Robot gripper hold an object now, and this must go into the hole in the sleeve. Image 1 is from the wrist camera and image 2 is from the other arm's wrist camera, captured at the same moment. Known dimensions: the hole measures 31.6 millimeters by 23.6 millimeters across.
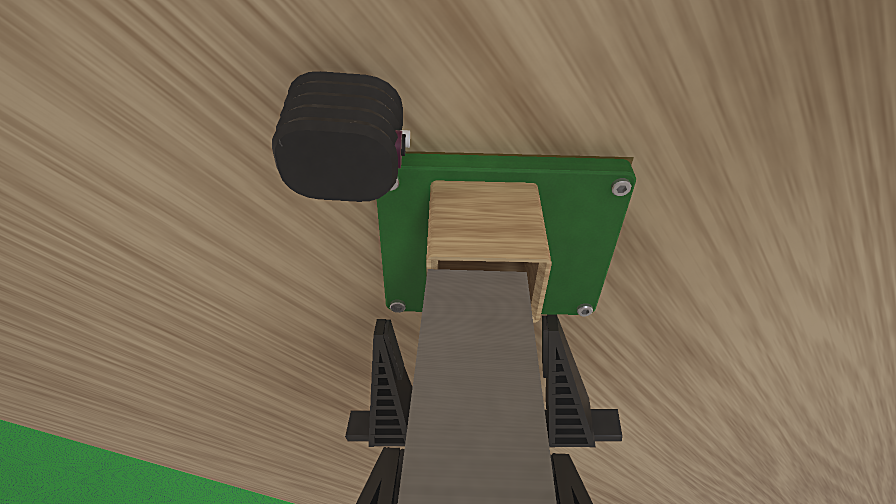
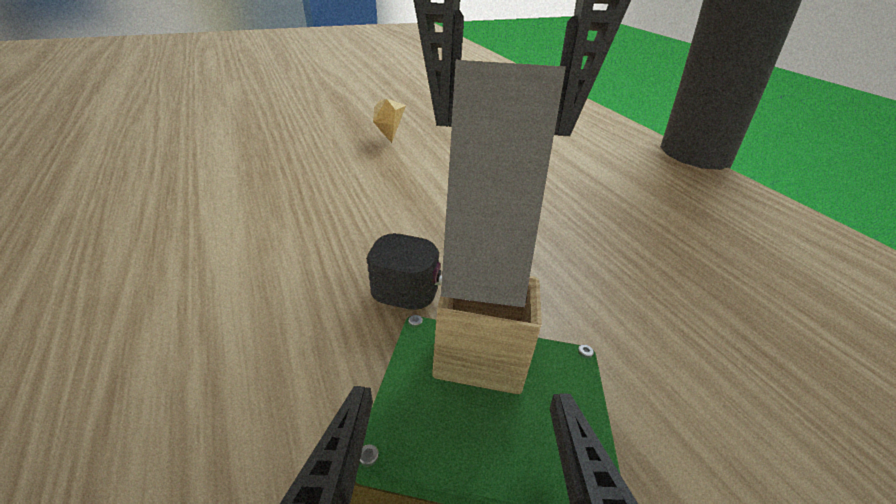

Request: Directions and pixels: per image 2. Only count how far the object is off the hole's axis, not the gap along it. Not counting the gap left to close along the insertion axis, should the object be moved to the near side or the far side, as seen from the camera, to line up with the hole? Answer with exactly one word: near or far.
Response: far
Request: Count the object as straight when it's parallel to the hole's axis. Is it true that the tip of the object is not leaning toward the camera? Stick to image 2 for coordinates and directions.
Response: No
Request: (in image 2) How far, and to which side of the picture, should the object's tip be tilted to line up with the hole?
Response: 2° to the left
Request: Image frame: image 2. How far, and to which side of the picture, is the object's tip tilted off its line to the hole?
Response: 2° to the right
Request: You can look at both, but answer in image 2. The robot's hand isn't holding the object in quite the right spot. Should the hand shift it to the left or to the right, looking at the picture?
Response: It should shift it to the right.
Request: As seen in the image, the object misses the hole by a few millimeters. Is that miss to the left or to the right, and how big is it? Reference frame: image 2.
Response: To the left, 3.4 mm
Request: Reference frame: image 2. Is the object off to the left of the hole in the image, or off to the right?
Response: It's off to the left.
